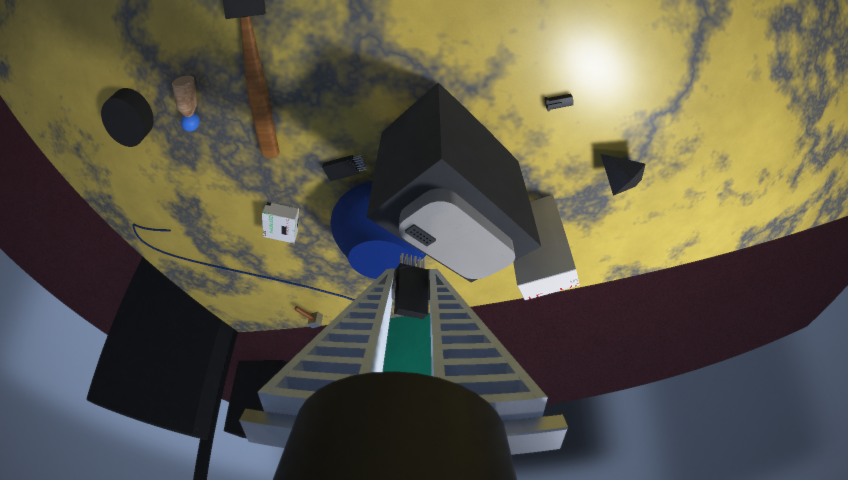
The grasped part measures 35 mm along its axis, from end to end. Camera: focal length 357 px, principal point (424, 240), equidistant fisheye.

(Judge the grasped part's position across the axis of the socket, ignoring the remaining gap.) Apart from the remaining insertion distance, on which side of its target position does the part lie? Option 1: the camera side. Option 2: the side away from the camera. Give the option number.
2

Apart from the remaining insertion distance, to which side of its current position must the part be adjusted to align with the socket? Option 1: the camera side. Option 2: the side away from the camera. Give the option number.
1

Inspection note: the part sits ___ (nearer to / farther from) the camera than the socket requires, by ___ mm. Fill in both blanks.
Farther from, 4.1 mm

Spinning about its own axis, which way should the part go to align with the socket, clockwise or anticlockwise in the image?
It should go clockwise.

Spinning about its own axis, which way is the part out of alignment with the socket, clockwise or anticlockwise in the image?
It's out anticlockwise.

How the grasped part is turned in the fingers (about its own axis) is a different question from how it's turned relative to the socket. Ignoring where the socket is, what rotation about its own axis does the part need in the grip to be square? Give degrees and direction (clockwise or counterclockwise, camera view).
23° counterclockwise

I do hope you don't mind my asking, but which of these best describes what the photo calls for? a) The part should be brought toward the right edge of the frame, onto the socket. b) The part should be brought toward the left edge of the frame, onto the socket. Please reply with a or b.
a

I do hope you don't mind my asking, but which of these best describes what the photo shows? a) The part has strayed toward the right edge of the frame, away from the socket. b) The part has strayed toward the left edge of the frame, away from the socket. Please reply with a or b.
b
